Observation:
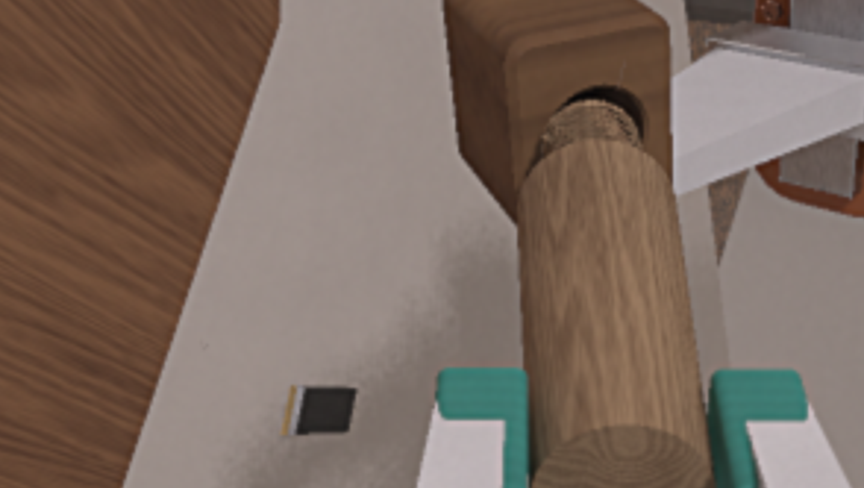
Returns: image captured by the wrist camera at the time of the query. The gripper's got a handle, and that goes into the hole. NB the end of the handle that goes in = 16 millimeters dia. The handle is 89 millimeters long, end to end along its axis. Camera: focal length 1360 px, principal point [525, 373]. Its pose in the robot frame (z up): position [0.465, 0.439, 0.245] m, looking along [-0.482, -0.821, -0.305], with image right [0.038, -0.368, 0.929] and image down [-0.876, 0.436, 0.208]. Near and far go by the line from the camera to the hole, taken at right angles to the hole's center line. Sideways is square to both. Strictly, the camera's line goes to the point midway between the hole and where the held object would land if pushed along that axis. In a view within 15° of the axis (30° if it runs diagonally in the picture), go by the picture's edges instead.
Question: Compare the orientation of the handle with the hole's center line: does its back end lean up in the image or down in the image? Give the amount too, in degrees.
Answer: Down, 15°
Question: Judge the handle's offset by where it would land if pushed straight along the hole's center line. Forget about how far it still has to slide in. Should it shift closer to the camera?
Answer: No
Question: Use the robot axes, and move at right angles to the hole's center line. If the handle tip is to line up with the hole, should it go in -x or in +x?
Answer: -x
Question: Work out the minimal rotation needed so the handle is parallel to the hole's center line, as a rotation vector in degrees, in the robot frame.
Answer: [19, 2, -2]
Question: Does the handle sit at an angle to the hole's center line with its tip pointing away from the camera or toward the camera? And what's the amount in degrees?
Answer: Away, 12°
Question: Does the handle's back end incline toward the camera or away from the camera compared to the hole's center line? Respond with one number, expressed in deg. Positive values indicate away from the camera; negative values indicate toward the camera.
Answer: -12
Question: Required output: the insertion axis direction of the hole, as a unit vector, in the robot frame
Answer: [0.04, -0.75, -0.66]
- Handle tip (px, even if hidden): [590, 145]
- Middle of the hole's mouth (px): [597, 139]
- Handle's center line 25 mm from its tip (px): [597, 218]
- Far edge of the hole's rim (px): [628, 170]
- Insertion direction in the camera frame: [-0.33, -0.50, 0.80]
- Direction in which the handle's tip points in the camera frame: [0.00, -0.55, 0.83]
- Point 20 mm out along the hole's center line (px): [647, 188]
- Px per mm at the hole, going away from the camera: 5.3
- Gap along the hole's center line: 4.0 mm
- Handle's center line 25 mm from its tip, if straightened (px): [654, 208]
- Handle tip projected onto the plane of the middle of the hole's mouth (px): [581, 136]
